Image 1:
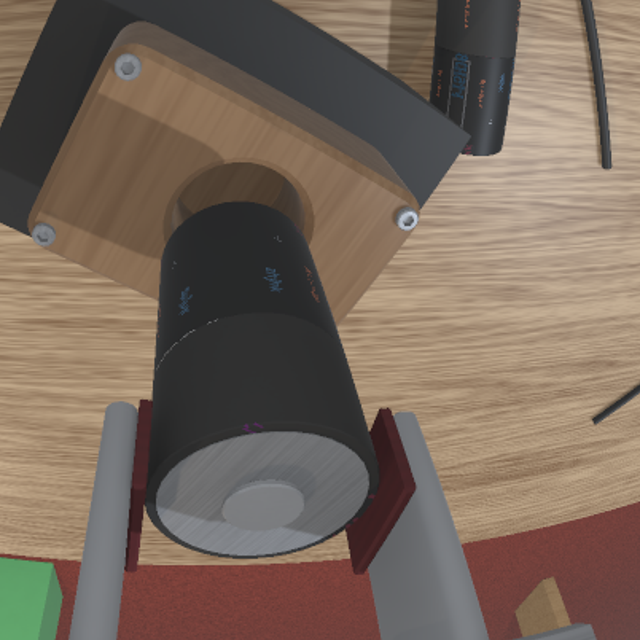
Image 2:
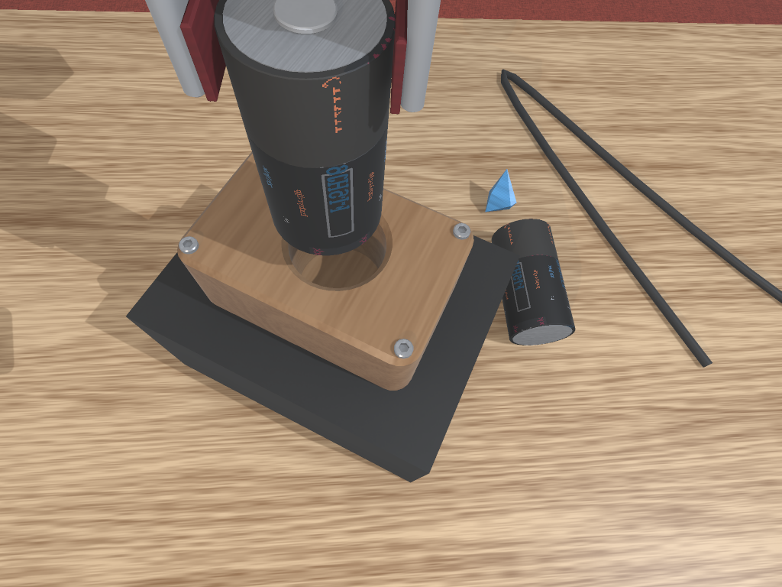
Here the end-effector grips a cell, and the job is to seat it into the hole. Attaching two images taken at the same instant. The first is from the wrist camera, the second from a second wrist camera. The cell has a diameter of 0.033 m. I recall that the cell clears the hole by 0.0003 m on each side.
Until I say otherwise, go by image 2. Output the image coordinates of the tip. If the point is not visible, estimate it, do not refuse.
(327, 208)
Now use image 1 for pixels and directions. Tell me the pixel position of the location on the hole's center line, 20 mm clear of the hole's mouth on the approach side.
(246, 272)
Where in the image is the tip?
(236, 268)
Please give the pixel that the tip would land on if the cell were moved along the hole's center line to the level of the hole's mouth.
(230, 228)
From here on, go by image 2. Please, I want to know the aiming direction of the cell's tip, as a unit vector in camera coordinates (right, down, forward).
[-0.06, 0.42, 0.91]
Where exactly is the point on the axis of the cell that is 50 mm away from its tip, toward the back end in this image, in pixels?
(311, 65)
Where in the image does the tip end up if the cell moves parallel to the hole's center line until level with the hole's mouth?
(330, 240)
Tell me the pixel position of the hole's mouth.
(337, 241)
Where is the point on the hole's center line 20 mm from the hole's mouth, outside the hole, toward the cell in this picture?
(334, 206)
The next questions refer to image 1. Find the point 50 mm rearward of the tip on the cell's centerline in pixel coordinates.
(257, 444)
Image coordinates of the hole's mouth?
(239, 228)
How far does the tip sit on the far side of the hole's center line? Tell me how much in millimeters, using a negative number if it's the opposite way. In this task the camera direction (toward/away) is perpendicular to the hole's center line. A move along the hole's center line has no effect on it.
-0.6
